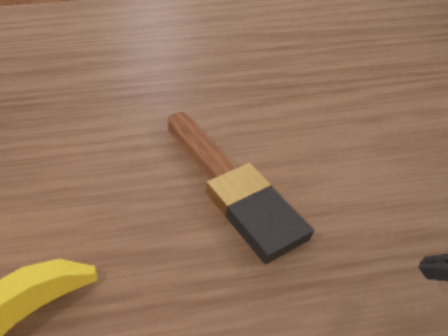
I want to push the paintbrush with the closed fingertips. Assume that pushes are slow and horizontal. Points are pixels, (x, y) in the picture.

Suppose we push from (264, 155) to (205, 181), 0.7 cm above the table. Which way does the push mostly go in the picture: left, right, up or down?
left

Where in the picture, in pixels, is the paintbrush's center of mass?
(232, 183)

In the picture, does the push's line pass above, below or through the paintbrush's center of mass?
Above it

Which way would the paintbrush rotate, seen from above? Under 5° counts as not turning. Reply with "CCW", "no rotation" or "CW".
CCW
